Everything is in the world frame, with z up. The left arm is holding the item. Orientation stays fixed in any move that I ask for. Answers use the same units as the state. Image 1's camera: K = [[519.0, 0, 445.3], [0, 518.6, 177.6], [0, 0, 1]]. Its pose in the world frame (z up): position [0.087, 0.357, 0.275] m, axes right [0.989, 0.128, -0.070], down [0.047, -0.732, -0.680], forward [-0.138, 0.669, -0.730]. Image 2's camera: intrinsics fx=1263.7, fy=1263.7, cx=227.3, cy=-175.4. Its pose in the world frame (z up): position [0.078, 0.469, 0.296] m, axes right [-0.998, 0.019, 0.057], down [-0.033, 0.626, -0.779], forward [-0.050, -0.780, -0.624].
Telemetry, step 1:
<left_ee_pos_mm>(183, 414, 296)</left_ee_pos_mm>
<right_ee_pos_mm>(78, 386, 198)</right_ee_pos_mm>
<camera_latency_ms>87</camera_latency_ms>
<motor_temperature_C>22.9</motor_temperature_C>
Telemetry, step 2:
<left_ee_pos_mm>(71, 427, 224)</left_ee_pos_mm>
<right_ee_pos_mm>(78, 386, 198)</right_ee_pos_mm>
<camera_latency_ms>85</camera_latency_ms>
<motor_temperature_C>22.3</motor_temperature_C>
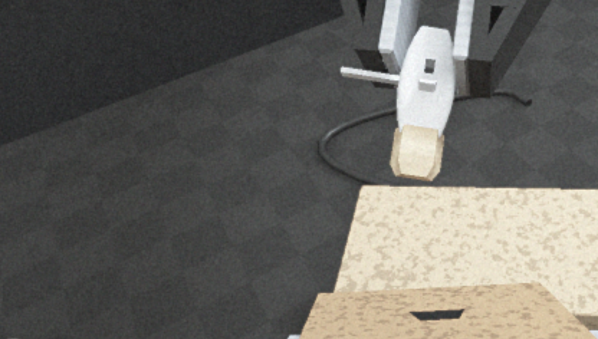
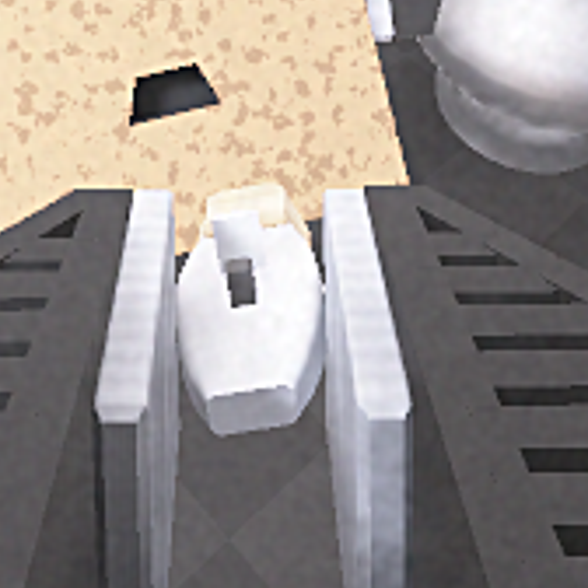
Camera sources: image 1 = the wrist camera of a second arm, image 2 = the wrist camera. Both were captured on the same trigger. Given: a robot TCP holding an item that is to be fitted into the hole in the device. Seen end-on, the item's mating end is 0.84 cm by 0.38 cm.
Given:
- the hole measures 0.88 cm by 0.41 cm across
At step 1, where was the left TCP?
(183, 414, 296)
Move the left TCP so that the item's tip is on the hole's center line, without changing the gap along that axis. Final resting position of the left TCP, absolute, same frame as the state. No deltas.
(76, 422, 229)
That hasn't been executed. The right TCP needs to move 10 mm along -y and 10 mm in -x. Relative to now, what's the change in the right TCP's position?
(-10, -10, 0)
